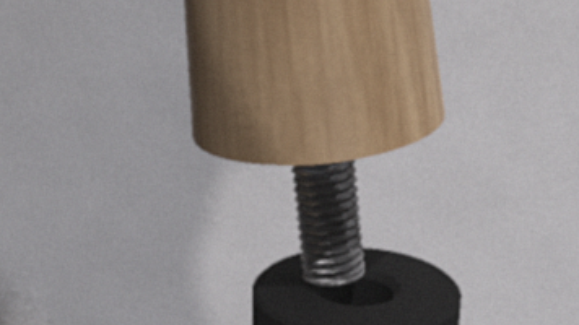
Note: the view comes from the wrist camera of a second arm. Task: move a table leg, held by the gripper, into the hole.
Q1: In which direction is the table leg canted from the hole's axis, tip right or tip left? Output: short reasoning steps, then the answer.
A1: Tip at [334, 274]
20 mm back along its center line: [314, 69]
If it were straight, that would be at [340, 69]
The difference has a component of 26.9 px left
At about 11.31 px/mm, that's 26.9 / 11.31 = 2.4 mm
Its back end leans asin(2.4 / 20) = 7° that way, so its tip points right
So: right
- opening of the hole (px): [357, 286]
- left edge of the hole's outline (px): [320, 285]
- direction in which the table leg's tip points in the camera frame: [0.07, 0.91, 0.40]
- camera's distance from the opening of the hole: 12.9 cm
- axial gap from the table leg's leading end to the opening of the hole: 1.0 mm
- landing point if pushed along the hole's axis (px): [333, 283]
